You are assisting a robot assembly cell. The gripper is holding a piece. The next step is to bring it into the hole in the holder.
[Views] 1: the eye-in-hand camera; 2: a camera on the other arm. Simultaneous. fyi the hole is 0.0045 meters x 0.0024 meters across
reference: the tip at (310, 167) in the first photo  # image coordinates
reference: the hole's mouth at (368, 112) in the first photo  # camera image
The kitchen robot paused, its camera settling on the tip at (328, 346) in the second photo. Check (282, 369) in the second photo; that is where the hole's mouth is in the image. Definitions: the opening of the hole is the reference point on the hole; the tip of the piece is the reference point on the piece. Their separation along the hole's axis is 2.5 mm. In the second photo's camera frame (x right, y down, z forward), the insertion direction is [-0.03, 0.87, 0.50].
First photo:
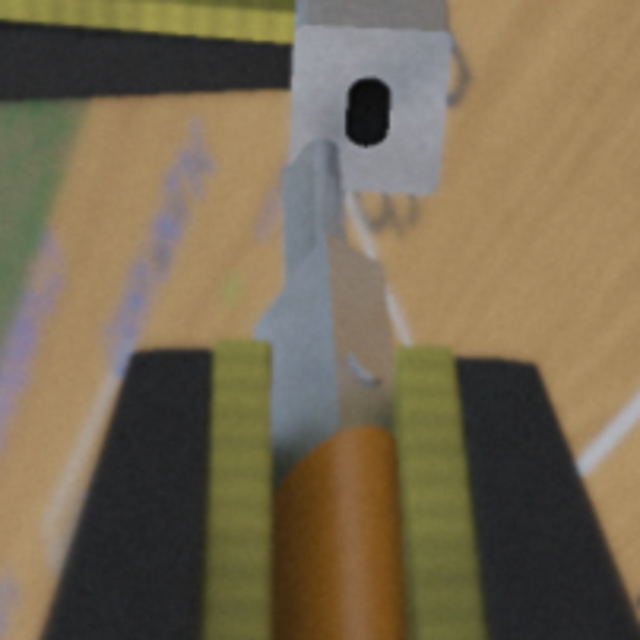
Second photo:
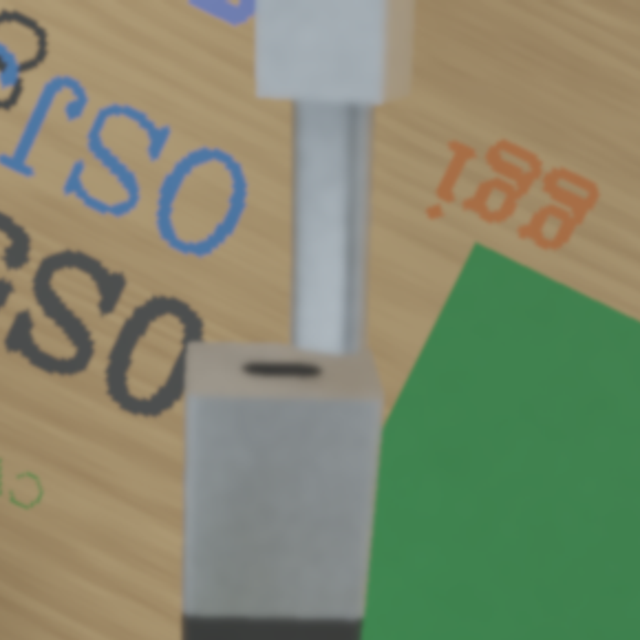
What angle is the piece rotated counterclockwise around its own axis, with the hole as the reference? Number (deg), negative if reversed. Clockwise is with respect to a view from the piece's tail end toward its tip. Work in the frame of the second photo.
-30
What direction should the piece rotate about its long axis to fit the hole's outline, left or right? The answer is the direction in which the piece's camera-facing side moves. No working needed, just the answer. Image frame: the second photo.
right
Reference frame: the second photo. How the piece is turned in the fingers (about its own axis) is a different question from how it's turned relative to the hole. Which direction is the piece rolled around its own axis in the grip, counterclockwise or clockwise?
clockwise
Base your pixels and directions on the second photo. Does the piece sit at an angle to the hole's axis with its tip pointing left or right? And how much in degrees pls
right, 3 degrees
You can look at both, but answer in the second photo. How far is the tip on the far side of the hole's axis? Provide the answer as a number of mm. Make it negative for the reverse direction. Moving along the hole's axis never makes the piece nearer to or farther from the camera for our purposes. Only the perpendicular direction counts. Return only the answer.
-3
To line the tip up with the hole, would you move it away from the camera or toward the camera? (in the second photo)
away
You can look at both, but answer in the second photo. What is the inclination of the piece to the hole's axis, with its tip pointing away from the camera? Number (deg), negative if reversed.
-2
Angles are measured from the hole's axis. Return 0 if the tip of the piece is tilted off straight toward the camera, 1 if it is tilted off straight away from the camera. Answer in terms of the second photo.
0
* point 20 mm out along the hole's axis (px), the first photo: (372, 337)
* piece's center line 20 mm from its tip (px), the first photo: (323, 389)
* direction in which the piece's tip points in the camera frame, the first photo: [-0.01, -0.51, 0.86]
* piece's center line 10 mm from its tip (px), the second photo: (332, 147)
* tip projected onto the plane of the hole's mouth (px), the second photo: (325, 390)
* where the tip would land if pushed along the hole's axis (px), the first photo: (311, 143)
